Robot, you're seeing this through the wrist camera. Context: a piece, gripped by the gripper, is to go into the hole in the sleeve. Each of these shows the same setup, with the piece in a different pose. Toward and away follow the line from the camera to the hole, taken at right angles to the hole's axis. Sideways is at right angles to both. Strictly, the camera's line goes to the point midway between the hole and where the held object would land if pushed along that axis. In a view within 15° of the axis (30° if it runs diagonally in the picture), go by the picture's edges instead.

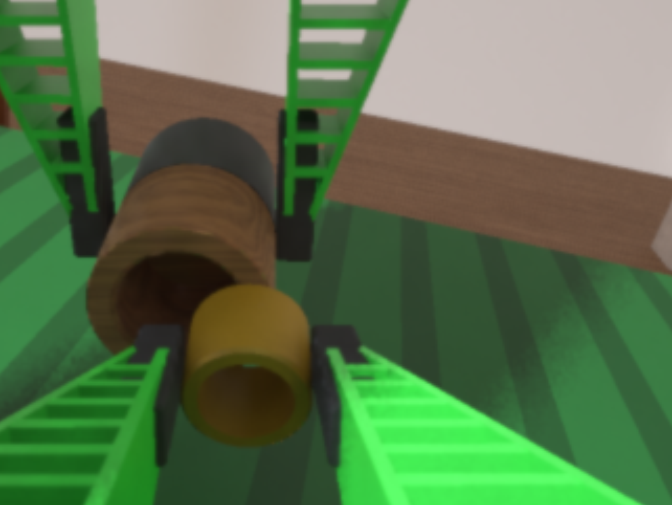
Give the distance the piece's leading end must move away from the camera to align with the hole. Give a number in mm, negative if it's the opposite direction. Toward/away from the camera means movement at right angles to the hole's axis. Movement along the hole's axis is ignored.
-3.3
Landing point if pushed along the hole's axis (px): (250, 333)
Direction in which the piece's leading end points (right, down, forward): [0.03, -0.51, 0.86]

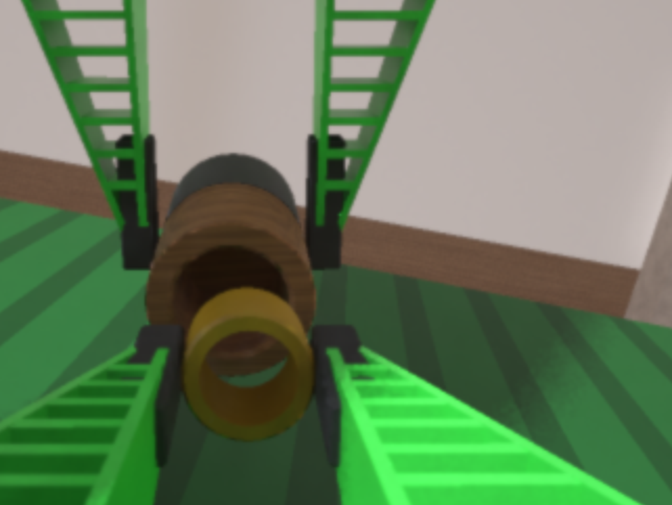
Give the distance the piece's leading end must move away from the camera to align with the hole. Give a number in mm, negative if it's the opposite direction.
-2.5
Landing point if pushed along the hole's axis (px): (245, 314)
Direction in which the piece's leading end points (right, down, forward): [-0.03, -0.16, 0.99]

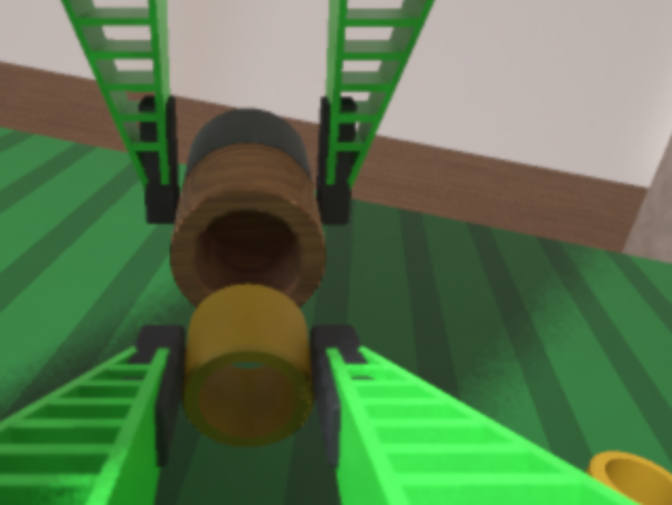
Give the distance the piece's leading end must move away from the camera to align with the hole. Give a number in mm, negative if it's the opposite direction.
0.0
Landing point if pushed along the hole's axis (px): (247, 261)
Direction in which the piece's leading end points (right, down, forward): [-0.01, -0.49, 0.87]

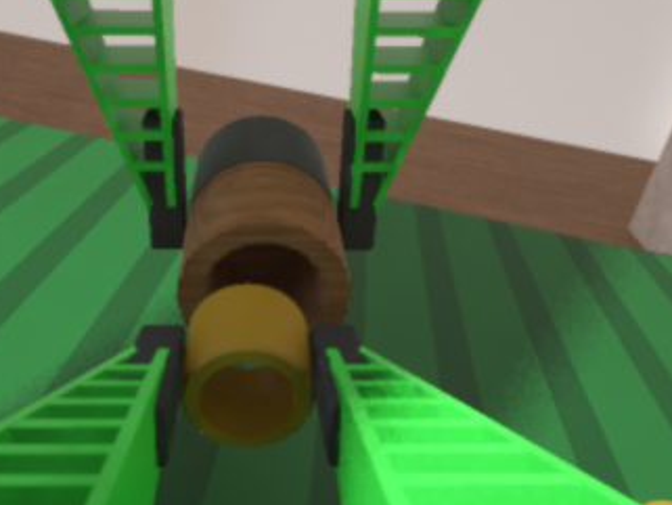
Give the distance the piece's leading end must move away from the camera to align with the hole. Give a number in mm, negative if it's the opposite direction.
-0.7
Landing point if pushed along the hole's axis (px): (248, 300)
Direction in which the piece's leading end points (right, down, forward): [-0.01, -0.49, 0.87]

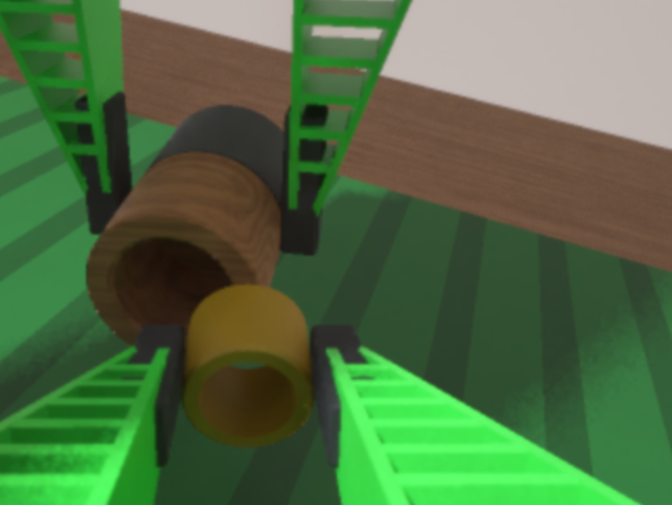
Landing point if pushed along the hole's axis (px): (251, 323)
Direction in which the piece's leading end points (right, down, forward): [-0.01, -0.49, 0.87]

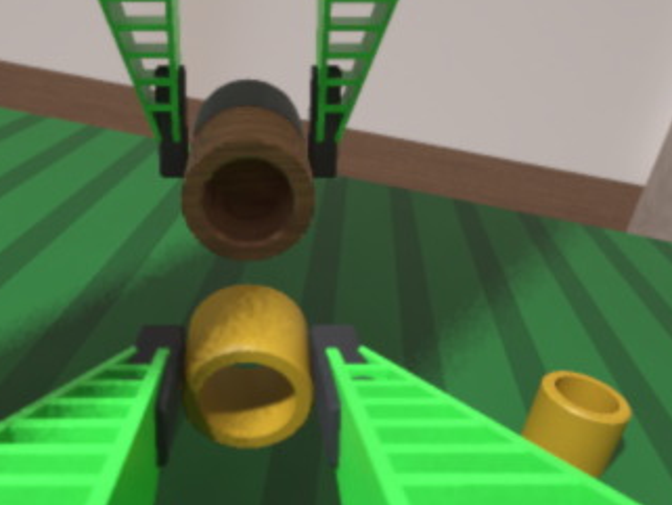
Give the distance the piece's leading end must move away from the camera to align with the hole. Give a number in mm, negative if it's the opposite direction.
0.0
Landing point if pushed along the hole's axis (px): (248, 203)
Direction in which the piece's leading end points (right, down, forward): [0.00, -0.49, 0.87]

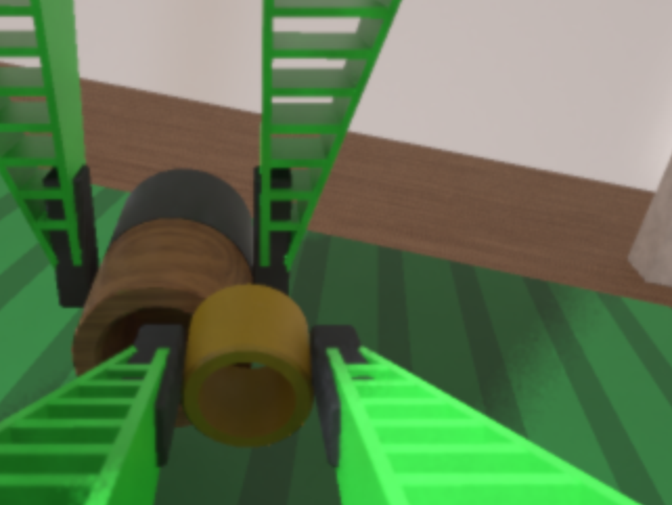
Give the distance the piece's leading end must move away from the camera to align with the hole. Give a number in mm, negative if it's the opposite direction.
9.9
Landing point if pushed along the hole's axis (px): (249, 331)
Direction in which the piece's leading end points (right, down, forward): [0.01, -0.49, 0.87]

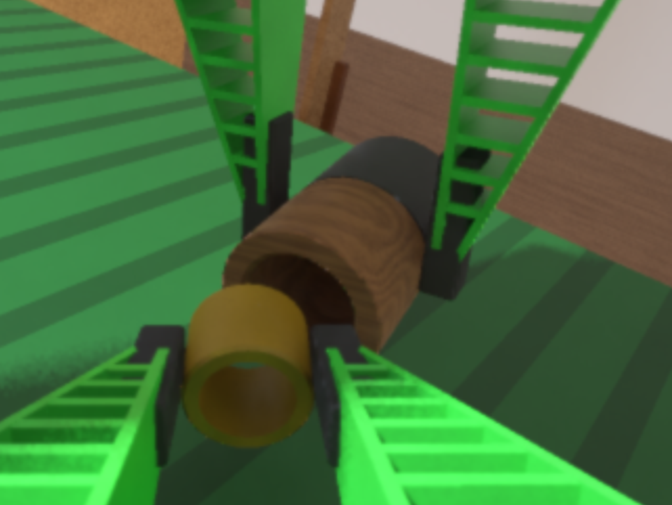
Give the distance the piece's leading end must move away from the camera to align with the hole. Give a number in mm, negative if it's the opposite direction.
-2.9
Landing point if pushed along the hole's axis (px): (275, 305)
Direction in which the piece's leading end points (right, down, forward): [-0.01, -0.49, 0.87]
